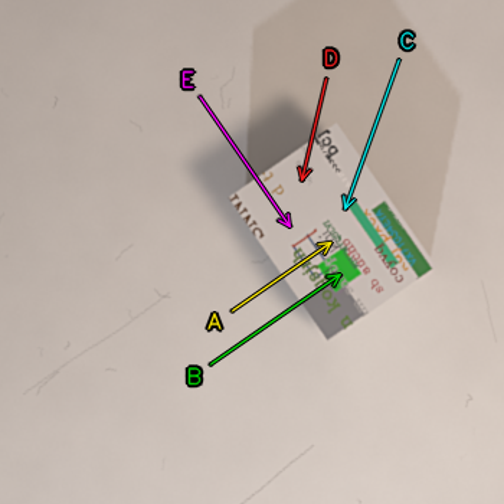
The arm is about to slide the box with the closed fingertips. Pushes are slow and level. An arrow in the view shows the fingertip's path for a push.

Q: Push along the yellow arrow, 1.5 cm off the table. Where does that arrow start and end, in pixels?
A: From (232, 311) to (330, 242)

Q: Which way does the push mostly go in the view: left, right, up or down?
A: right

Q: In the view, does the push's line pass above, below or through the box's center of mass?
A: Through it

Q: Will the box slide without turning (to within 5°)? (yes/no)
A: yes
